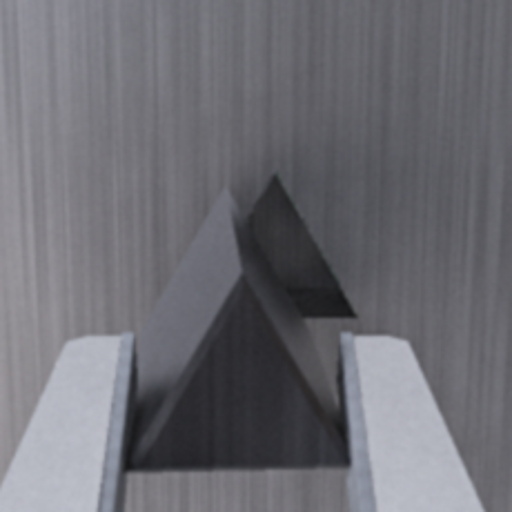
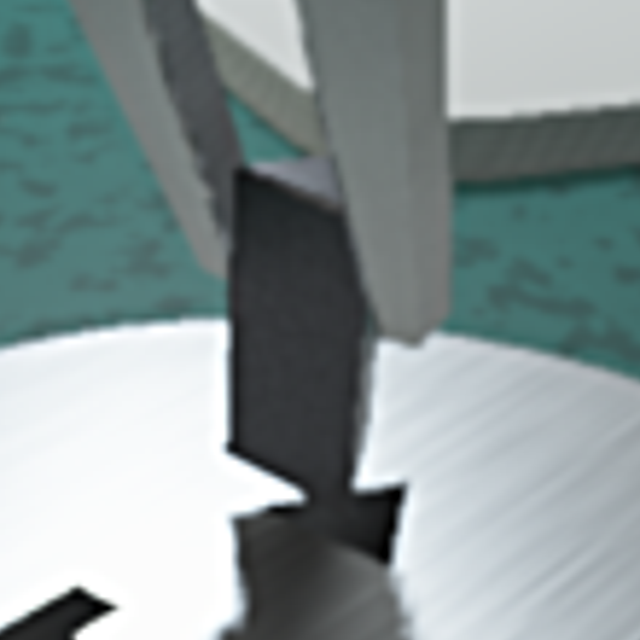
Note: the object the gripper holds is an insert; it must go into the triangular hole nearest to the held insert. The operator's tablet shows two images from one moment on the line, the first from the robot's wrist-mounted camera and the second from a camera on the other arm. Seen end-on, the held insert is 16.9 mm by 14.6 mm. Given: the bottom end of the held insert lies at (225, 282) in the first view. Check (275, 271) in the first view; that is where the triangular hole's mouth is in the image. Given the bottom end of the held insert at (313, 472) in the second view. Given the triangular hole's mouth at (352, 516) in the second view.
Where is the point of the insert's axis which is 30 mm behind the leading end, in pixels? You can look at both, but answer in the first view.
(239, 392)

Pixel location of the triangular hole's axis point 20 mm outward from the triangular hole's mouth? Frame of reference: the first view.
(283, 319)

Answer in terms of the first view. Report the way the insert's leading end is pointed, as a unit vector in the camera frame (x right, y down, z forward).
[-0.06, -0.28, 0.96]

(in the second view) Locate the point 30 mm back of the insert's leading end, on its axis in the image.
(331, 208)

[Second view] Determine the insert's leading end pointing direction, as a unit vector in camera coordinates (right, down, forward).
[-0.03, 0.81, 0.58]

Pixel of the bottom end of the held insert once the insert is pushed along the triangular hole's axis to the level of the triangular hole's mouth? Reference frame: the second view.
(311, 500)

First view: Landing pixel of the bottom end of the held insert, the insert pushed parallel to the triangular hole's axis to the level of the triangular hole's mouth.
(225, 274)

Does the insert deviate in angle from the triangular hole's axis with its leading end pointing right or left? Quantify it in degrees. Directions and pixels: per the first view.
left, 3°

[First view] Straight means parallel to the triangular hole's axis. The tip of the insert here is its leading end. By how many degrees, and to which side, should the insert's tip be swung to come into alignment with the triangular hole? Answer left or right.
3 degrees, right

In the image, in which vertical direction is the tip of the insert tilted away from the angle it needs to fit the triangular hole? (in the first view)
Up

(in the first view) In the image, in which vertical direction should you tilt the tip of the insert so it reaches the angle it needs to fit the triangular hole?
Down

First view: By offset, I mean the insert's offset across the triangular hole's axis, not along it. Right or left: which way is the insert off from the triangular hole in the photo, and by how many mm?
Left, 5 mm

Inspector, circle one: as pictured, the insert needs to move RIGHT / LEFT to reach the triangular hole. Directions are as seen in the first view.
Right

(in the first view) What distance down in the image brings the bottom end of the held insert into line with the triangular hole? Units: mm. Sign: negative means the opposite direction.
0

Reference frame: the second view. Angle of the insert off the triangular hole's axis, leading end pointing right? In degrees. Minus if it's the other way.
0
